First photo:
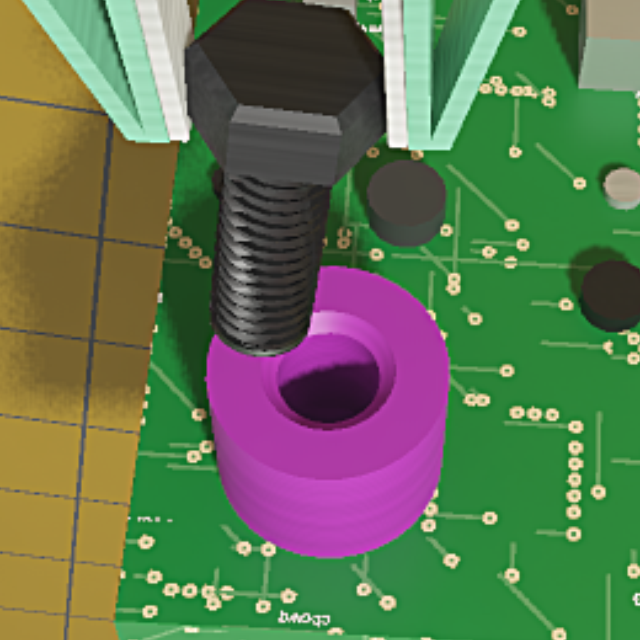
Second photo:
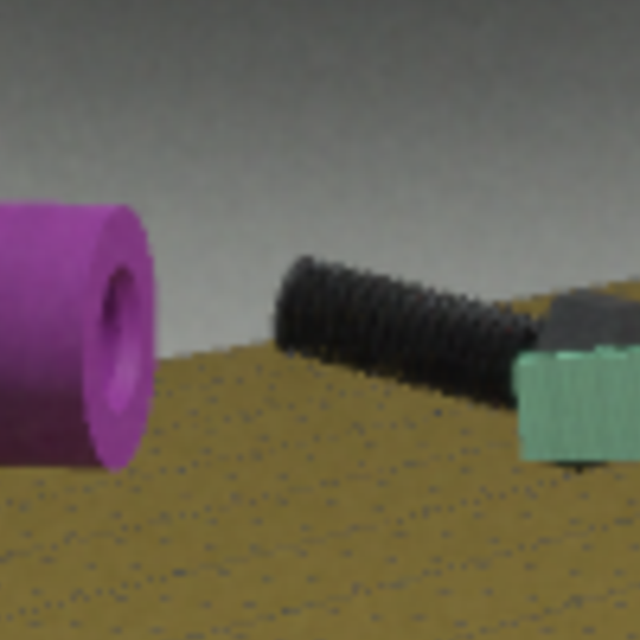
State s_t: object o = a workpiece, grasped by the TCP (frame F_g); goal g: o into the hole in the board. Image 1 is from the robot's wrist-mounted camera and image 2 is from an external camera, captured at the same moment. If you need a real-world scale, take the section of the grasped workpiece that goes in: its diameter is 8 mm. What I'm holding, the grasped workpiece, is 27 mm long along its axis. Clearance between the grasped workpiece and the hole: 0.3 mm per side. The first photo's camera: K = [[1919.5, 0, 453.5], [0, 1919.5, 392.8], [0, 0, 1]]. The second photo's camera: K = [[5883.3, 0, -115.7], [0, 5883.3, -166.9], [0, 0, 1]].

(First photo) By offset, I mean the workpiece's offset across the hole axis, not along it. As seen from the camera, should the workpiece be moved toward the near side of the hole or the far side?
far

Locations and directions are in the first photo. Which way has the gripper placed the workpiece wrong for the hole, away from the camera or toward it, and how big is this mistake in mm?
Toward the camera, 2 mm.

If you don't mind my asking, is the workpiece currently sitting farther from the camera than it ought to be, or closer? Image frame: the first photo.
closer

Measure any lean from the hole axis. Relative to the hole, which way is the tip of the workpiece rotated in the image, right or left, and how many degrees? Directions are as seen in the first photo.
Left, 7 degrees

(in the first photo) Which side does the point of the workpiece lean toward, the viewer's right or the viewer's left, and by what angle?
The viewer's left, 7°

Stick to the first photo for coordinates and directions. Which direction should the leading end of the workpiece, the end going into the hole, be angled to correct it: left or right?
right

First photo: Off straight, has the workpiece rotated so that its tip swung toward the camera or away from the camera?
Toward the camera

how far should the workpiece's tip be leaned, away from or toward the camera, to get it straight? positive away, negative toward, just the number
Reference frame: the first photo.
+11°

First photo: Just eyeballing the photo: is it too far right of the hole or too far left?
It's too far left.

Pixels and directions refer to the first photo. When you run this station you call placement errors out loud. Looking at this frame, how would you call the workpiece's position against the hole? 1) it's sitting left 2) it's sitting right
1
